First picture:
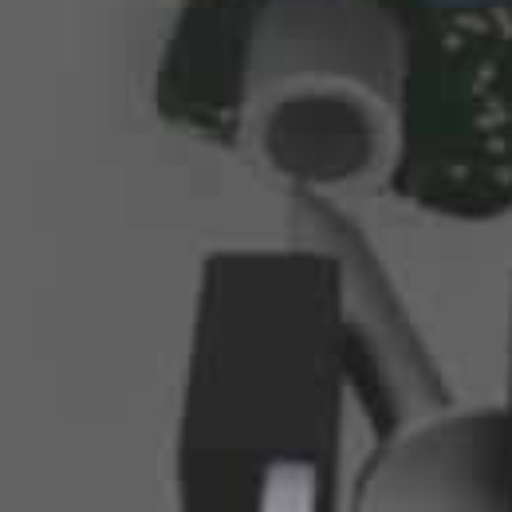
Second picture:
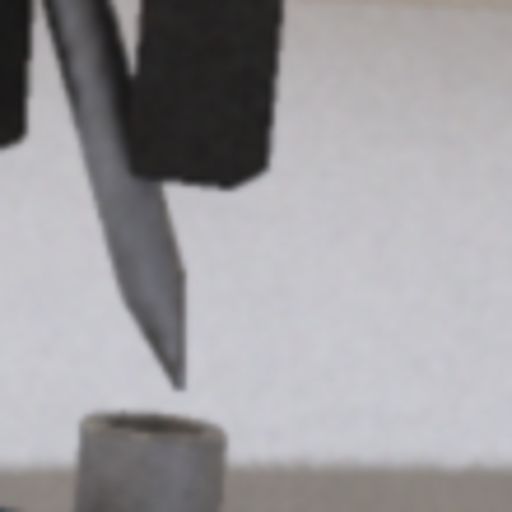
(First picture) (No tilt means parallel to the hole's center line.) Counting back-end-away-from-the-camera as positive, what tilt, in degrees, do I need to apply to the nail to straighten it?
4 degrees
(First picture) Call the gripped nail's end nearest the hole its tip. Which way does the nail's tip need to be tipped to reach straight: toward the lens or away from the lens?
Toward the lens, by 4°.
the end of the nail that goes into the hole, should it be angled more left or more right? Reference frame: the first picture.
right
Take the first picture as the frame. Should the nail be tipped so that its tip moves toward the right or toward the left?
Its tip should move toward the right.
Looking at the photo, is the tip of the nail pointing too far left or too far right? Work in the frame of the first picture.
It's pointing too far left.
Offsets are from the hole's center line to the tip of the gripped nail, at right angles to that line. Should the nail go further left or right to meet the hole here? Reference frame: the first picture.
right
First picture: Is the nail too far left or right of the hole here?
left
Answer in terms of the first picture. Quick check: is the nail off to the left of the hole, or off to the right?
It's off to the left.
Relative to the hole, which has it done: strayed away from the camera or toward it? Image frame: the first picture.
away
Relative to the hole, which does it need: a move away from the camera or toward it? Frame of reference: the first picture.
toward
